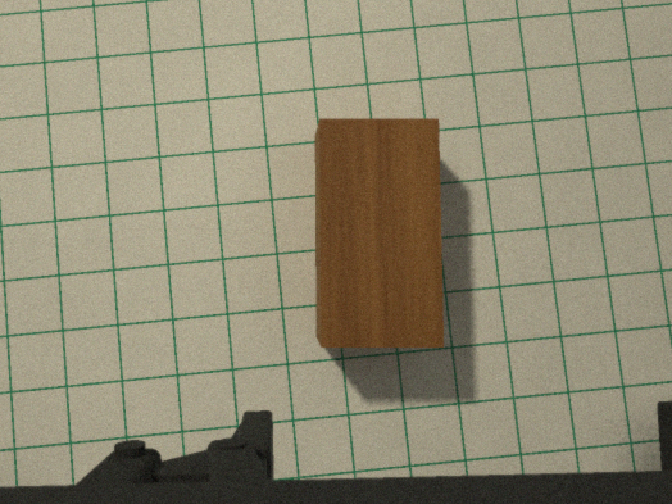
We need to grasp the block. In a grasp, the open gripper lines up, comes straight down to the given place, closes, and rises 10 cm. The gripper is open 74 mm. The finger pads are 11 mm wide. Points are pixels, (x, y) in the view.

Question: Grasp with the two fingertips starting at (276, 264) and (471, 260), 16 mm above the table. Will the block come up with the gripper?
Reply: Yes
